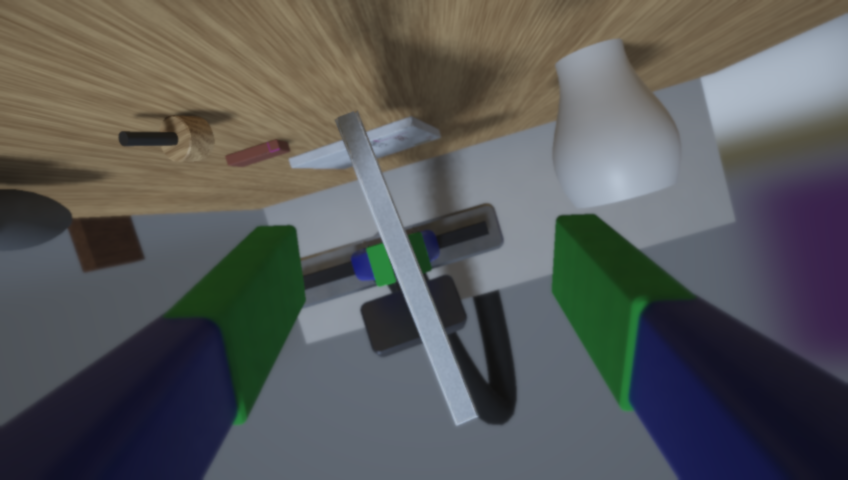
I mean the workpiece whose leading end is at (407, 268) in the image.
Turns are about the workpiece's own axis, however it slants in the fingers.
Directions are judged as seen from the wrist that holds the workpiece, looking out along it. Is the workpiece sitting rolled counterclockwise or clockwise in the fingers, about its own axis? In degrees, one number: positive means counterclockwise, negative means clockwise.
-4.9
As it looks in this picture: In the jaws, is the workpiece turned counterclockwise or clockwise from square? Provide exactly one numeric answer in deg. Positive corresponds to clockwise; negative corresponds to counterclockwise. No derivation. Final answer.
-4.9
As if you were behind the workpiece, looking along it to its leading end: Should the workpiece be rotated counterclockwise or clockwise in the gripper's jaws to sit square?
Counterclockwise
